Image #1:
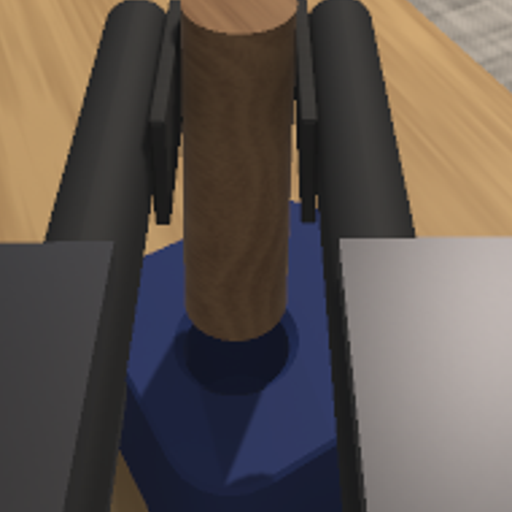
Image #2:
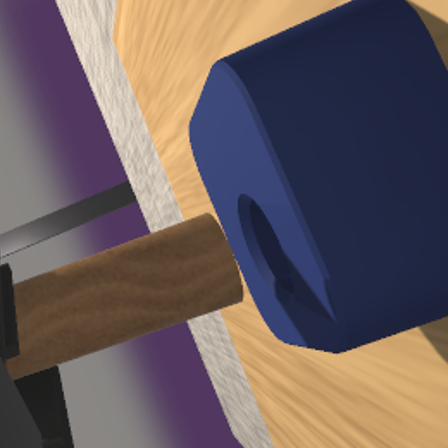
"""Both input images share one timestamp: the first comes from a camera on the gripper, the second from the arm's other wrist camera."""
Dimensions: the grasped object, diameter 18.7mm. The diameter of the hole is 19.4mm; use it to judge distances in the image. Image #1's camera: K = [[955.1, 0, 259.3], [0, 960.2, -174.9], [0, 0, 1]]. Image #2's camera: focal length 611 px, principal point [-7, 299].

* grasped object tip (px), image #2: [223, 257]
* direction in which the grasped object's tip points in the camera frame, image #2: [0.93, -0.34, -0.16]
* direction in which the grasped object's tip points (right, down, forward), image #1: [-0.02, 0.94, 0.35]
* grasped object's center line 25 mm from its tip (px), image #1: [236, 186]
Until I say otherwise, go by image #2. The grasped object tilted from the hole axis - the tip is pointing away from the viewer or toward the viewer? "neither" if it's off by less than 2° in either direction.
neither
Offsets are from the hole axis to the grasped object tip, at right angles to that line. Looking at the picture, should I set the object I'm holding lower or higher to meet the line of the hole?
lower
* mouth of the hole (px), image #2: [263, 249]
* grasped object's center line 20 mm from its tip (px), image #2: [124, 292]
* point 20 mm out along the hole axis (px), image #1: [233, 252]
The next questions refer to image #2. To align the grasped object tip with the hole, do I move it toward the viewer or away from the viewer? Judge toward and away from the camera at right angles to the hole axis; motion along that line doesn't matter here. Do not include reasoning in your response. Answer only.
toward
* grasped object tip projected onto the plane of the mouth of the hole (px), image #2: [257, 244]
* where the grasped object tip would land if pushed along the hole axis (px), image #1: [236, 325]
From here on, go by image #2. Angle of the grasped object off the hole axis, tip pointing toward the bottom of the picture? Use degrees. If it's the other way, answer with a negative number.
+1.6
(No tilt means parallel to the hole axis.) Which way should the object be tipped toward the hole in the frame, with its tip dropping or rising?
rising
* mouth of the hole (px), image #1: [236, 339]
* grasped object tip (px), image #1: [235, 297]
